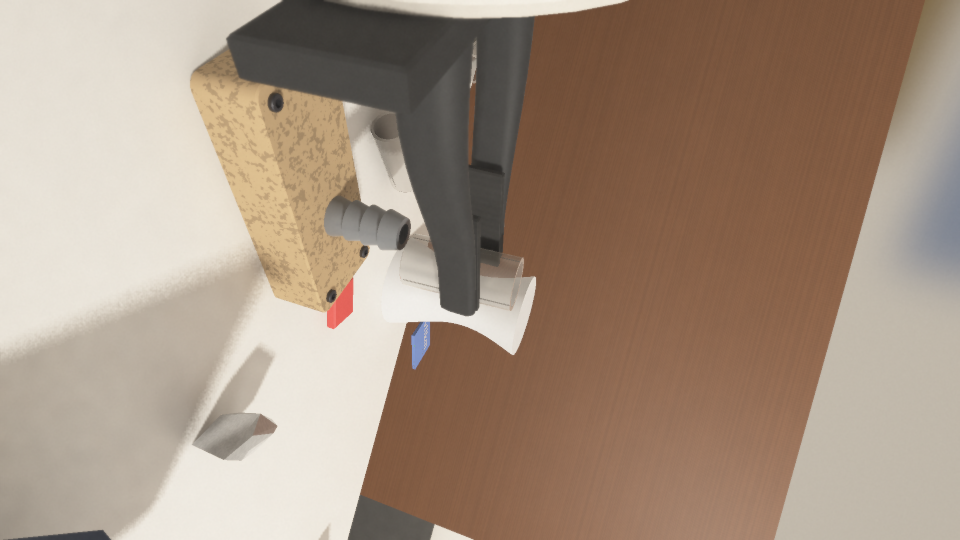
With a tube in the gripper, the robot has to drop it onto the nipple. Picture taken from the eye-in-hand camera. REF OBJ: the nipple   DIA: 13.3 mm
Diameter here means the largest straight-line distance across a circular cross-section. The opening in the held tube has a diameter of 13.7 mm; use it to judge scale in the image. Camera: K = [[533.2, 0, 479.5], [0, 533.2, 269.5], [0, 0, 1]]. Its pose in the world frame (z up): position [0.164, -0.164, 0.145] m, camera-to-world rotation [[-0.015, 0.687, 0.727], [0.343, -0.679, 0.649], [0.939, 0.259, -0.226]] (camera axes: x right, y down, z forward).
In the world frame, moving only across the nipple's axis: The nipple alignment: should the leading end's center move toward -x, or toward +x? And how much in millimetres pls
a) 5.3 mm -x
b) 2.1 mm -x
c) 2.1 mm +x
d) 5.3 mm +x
a

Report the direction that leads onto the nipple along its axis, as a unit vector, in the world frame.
[0.00, 0.00, -1.00]

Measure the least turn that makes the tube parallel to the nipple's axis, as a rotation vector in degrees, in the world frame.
[3, 0, 0]

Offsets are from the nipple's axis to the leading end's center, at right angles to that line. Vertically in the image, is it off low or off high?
Low

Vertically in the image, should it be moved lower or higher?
Higher

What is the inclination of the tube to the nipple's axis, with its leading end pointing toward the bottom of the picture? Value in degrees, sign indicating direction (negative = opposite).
2

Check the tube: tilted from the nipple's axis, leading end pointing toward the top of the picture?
No

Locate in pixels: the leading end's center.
[409, 259]

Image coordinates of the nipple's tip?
[403, 234]

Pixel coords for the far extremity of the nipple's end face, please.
[409, 236]

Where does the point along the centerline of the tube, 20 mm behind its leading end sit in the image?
[471, 273]

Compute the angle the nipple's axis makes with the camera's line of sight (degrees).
68

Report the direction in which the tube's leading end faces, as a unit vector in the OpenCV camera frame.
[-0.95, -0.22, 0.19]

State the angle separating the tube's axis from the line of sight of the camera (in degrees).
71

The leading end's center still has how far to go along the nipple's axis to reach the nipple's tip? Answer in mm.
3.8 mm

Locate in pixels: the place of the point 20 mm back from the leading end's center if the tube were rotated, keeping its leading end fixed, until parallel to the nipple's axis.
[470, 275]

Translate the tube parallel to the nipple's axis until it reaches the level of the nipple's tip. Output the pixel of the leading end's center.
[398, 255]
